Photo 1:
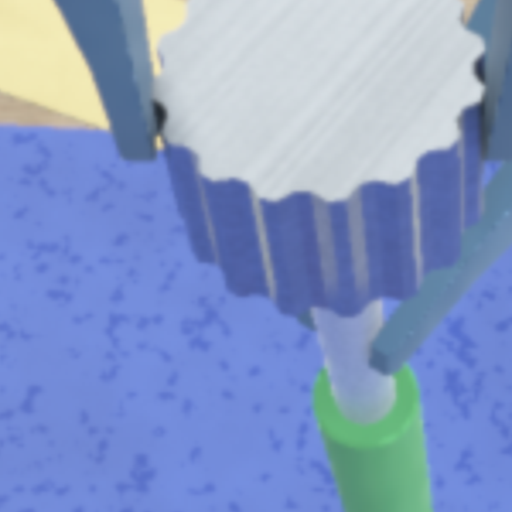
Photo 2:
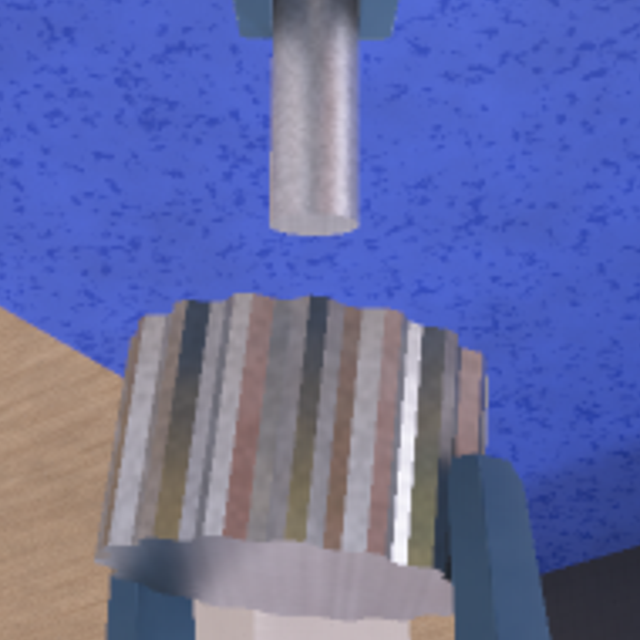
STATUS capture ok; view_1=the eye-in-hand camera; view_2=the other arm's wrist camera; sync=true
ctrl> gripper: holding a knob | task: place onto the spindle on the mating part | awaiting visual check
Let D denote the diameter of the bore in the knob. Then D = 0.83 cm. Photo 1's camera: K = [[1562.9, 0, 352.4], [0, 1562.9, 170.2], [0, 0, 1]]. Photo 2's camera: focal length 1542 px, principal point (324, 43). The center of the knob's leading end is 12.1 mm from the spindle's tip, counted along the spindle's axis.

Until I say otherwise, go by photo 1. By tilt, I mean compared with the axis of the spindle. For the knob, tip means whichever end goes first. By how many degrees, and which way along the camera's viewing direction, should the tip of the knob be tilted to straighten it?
10° away from the camera
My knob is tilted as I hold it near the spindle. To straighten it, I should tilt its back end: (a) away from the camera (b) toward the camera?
b
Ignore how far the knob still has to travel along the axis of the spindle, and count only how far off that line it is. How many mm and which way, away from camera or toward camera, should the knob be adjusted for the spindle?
1 mm toward the camera.
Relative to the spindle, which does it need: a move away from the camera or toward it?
toward
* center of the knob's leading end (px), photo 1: (331, 189)
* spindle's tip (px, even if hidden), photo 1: (335, 253)
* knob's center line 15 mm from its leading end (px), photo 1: (319, 90)
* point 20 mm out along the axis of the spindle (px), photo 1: (317, 165)
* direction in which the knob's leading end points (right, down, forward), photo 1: [0.06, 0.61, 0.79]
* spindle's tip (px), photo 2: (314, 224)
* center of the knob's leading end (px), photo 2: (309, 359)
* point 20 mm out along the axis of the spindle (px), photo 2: (312, 456)
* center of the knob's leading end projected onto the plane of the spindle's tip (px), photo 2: (310, 220)
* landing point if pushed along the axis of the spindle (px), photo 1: (341, 240)
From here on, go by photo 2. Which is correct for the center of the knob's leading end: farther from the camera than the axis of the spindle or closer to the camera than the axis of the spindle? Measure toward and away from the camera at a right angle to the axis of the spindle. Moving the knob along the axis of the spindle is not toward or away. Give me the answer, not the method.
closer
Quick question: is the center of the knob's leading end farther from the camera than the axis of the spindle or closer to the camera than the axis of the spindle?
closer
